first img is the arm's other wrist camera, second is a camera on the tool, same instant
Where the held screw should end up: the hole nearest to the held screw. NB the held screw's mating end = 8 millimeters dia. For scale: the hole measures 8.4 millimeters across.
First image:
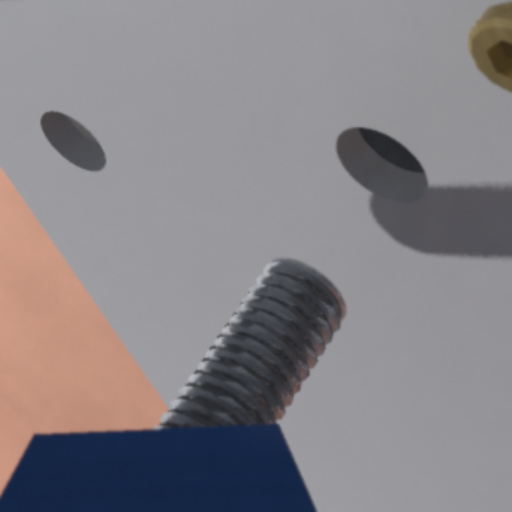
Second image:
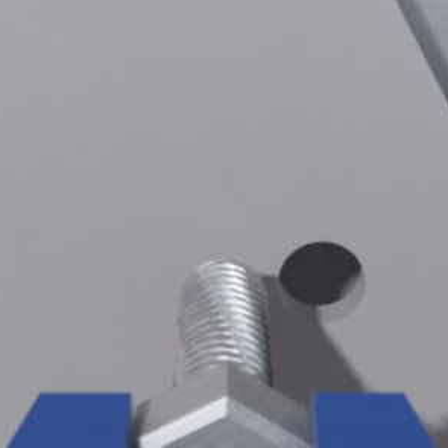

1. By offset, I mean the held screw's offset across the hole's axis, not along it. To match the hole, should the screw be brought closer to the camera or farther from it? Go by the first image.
Closer
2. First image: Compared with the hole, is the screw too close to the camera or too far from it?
Too far
